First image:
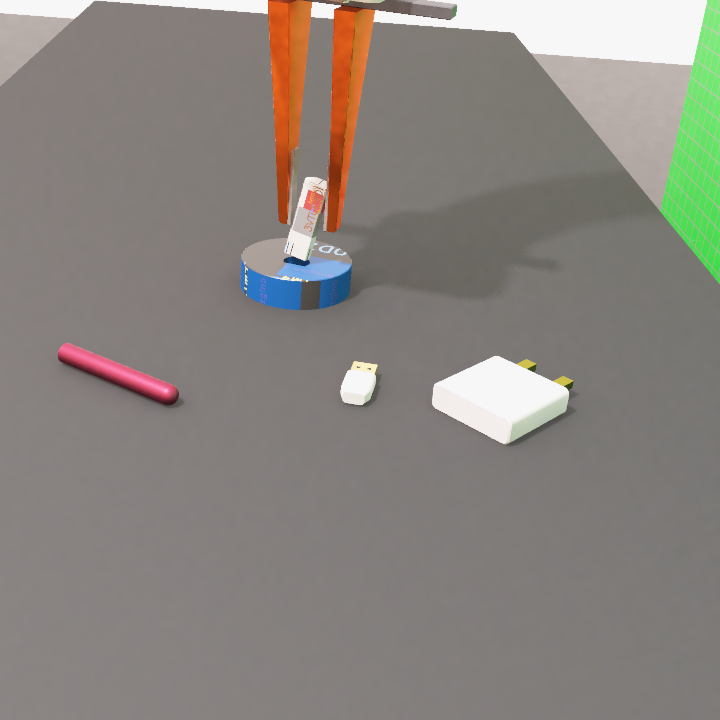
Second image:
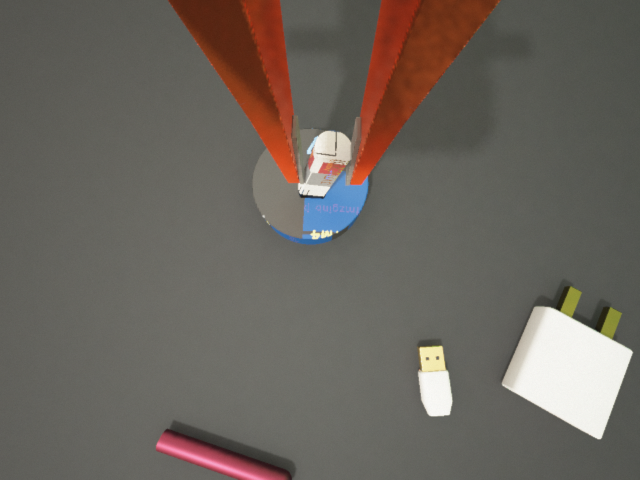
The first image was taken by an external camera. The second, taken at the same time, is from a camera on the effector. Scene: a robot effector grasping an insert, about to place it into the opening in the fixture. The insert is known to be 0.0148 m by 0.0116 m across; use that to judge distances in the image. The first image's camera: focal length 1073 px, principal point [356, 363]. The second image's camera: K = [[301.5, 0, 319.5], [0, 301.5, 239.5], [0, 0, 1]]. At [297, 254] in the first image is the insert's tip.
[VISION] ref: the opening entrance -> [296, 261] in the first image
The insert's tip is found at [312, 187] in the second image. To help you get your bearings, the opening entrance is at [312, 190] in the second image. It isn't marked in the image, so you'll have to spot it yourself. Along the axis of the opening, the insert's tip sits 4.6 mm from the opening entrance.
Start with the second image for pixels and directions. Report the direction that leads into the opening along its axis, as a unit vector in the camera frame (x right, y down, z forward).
[0.00, 0.18, 0.98]
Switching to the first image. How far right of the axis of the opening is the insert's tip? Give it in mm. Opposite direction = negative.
+0.1
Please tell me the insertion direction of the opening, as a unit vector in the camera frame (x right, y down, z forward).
[-0.08, 0.88, 0.46]
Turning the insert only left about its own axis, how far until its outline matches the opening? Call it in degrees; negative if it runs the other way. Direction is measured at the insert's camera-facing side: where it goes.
+1
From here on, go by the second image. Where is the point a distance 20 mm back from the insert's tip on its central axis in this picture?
[320, 172]
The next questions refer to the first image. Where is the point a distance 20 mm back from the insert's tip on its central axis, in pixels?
[306, 222]
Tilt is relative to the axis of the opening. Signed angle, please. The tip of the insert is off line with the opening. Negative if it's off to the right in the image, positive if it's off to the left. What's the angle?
12°
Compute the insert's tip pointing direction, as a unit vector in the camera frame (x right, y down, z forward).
[-0.28, 0.82, 0.50]
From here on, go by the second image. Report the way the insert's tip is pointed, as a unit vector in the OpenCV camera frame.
[-0.21, 0.16, 0.96]
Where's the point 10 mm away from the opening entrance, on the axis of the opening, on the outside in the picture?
[311, 183]
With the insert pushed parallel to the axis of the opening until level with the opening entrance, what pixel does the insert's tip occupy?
[312, 190]
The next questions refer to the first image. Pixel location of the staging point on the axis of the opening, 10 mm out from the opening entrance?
[297, 245]
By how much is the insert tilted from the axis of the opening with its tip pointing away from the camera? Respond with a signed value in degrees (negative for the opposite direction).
+4
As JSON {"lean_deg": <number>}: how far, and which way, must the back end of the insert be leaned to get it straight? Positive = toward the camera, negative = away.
{"lean_deg": -4}
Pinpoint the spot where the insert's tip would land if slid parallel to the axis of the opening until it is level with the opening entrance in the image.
[296, 261]
